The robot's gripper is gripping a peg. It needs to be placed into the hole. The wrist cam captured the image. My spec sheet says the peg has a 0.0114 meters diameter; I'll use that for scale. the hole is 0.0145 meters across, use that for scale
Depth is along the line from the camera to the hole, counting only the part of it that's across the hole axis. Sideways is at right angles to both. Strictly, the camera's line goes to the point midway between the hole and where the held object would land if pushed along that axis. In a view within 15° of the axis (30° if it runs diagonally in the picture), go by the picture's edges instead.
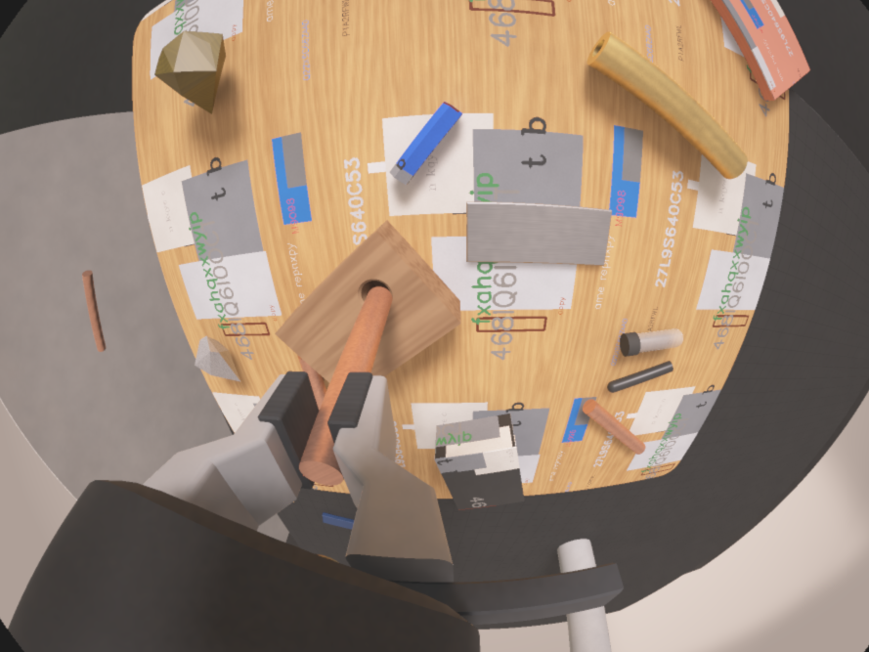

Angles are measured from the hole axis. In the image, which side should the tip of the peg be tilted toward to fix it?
Right

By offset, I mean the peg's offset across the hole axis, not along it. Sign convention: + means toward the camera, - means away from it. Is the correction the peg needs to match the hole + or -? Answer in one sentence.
The correction is -.

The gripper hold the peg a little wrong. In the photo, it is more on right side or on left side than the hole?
Right side

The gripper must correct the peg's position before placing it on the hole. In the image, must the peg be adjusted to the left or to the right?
To the left

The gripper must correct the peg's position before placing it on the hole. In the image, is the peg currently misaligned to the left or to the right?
To the right

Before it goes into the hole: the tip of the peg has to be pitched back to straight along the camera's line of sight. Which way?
Away from the lens

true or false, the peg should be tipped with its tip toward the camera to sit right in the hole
false
